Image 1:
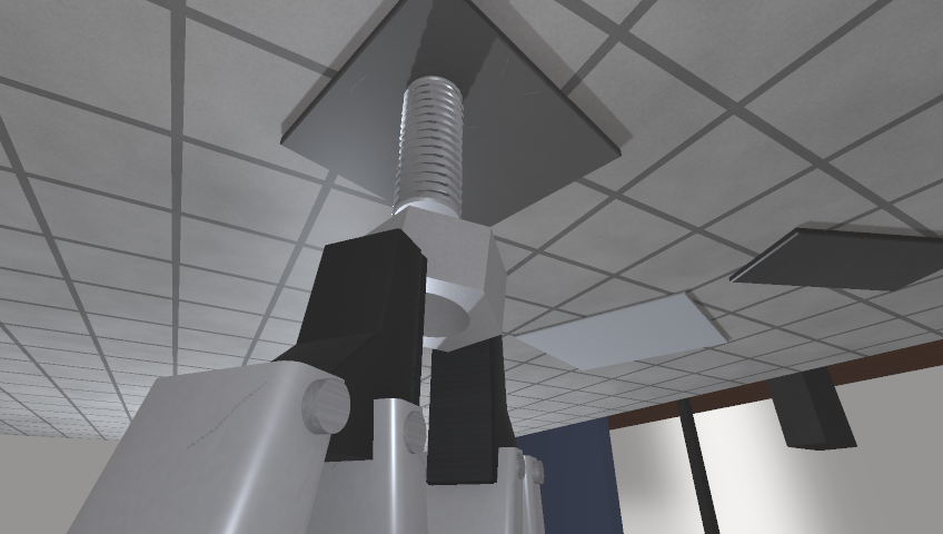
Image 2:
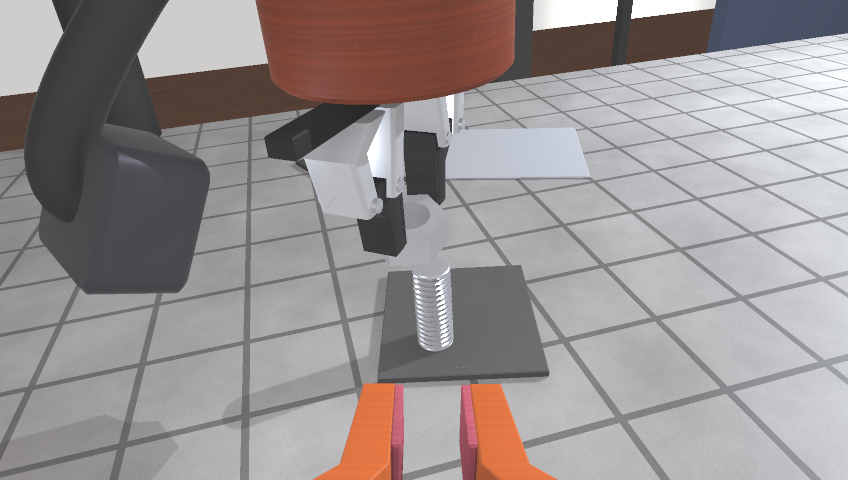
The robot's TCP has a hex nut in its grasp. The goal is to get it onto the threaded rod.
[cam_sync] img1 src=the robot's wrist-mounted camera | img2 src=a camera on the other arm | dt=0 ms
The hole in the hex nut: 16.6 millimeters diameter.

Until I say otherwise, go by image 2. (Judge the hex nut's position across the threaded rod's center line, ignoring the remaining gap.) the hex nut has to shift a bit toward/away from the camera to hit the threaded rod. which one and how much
away, 2 mm

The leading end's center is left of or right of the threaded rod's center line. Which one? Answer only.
left

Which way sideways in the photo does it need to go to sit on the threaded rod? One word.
right

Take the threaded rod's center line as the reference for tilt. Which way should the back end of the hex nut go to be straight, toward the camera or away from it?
Away from the camera, by 9°.
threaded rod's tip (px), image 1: (426, 220)
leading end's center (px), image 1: (436, 255)
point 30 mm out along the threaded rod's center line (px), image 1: (419, 349)
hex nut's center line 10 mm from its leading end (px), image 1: (427, 299)
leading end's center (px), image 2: (410, 243)
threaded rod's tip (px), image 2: (430, 266)
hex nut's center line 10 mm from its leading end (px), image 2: (408, 223)
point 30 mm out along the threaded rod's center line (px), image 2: (426, 200)
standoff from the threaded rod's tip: 13 mm
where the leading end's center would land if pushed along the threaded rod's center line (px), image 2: (413, 271)
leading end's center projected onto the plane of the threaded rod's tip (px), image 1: (438, 201)

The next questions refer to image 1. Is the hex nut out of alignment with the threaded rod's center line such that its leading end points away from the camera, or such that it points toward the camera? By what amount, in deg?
away, 6°

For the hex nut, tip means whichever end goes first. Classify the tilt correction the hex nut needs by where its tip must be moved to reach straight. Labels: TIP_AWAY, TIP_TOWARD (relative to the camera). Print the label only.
TIP_TOWARD
